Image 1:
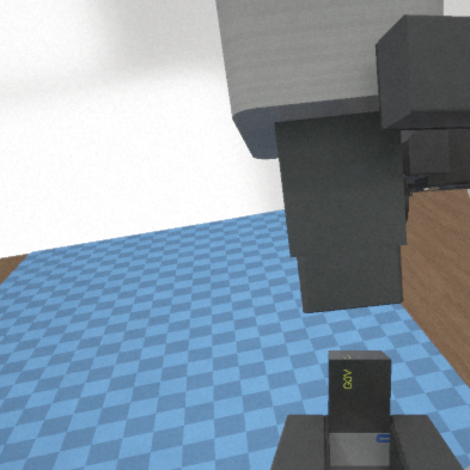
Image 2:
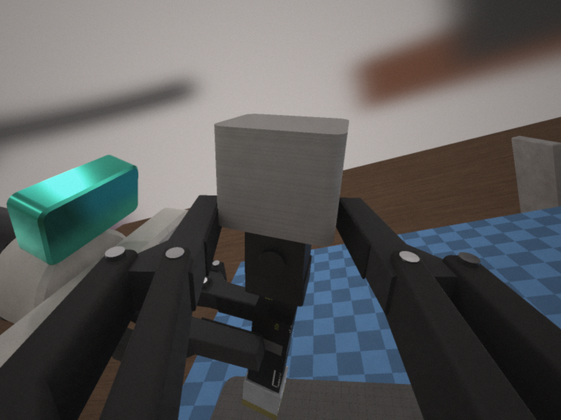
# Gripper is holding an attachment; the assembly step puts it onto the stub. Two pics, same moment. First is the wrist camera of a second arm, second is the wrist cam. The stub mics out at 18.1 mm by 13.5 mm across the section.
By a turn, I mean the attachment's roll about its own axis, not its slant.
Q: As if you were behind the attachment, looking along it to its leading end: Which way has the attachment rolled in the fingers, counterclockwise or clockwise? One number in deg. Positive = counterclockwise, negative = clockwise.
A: -18
